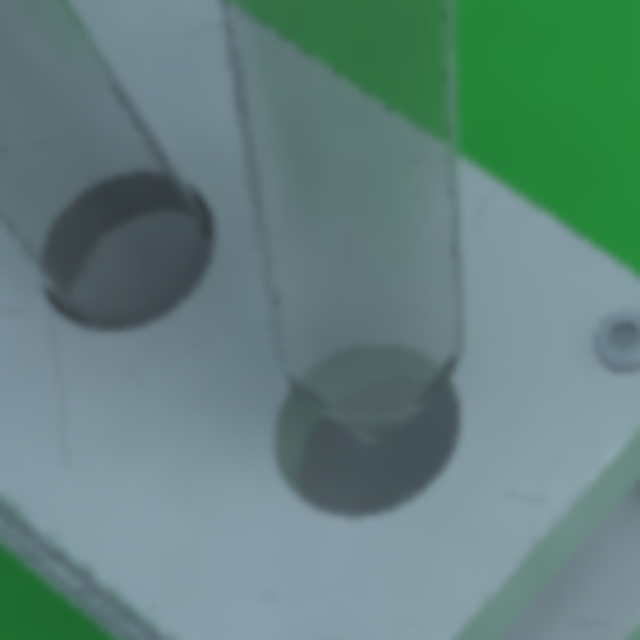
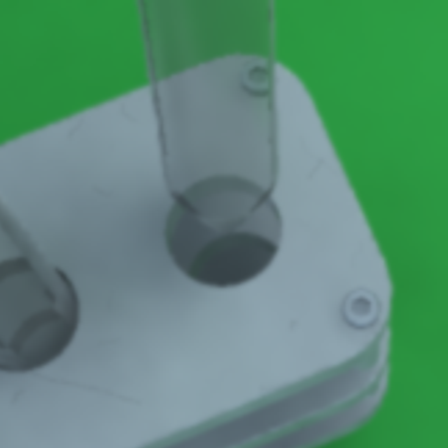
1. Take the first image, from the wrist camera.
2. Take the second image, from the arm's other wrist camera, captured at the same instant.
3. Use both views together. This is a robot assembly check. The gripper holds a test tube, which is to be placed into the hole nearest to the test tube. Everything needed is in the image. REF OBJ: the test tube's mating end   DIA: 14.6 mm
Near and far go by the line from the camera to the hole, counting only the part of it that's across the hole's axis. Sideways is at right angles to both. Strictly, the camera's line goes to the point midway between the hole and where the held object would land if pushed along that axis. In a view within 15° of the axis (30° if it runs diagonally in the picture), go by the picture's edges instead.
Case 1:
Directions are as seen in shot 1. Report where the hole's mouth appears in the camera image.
(366, 428)

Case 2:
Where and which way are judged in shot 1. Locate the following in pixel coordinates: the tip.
(376, 423)

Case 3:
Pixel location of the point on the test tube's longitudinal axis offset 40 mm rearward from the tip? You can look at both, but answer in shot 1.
(347, 116)

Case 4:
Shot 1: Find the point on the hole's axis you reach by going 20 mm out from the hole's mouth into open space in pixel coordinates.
(291, 307)

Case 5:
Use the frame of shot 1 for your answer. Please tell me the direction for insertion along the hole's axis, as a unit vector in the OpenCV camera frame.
[0.20, 0.39, 0.90]

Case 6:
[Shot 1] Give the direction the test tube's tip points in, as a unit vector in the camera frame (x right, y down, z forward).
[-0.02, 0.45, 0.89]

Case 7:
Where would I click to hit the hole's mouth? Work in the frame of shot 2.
(223, 230)

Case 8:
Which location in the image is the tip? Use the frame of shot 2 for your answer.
(226, 222)

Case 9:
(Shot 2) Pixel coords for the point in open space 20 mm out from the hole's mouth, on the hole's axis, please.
(207, 181)

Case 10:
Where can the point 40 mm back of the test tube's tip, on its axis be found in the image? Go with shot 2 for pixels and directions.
(209, 37)

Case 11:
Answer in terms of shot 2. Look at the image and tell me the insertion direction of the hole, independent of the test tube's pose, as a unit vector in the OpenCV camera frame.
[0.02, 0.24, 0.97]

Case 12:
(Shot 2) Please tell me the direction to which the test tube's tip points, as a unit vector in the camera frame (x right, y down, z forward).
[-0.02, 0.45, 0.89]

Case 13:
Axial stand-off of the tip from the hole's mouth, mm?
0.6 mm

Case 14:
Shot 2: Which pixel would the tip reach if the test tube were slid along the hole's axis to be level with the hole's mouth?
(226, 223)

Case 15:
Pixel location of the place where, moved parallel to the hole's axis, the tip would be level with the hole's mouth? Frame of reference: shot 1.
(378, 427)

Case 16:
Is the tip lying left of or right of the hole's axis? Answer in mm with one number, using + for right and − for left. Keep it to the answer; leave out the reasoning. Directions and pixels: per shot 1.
0.9

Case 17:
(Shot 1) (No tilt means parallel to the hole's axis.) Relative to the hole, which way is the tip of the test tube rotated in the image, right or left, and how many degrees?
Left, 13.0 degrees

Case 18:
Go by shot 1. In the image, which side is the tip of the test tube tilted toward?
Left

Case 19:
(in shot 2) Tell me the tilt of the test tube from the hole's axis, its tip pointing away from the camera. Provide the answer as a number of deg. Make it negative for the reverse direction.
-11.9

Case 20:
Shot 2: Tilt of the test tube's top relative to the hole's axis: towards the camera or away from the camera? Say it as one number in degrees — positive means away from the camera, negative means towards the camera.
11.9
